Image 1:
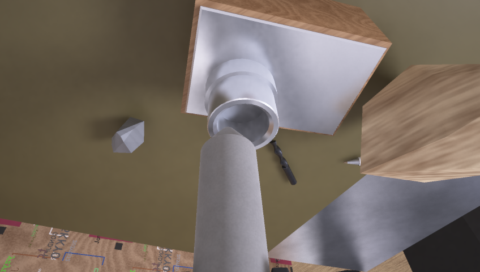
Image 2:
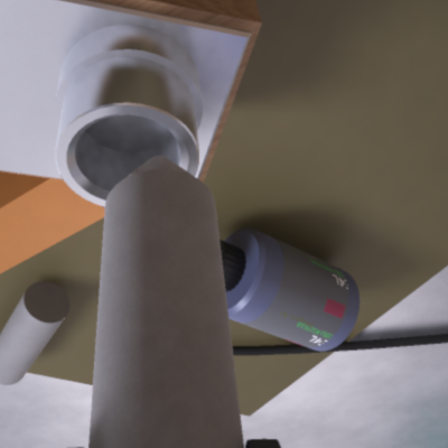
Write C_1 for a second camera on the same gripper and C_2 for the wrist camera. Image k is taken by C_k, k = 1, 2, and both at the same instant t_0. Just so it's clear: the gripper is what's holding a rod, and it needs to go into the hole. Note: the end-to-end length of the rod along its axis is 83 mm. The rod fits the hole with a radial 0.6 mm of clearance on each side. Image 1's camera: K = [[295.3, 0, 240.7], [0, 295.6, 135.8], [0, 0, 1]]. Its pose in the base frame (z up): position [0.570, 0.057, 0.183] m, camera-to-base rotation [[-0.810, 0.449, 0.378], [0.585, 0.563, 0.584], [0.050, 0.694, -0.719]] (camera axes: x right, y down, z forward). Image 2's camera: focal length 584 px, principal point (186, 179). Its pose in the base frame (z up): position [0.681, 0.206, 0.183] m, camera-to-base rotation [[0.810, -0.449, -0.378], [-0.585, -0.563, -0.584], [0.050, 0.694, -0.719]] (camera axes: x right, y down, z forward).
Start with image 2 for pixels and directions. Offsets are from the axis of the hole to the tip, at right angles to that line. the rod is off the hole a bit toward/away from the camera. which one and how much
toward, 1 mm
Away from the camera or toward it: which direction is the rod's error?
Toward the camera.
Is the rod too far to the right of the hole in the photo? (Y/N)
Y
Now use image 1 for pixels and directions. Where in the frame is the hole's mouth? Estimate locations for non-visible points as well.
(243, 127)
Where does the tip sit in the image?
(227, 131)
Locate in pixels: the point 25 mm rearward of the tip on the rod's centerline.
(228, 173)
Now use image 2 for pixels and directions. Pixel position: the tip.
(159, 164)
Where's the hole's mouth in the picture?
(128, 161)
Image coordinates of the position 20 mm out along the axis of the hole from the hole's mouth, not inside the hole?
(125, 225)
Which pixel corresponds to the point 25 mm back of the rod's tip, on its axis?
(161, 248)
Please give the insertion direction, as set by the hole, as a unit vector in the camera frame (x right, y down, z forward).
[-0.05, -0.69, 0.72]
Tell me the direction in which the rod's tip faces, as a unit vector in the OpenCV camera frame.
[-0.05, -0.69, 0.72]
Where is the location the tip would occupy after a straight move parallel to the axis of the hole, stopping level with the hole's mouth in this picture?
(159, 159)
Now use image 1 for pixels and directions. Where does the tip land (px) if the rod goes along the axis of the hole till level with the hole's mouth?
(227, 128)
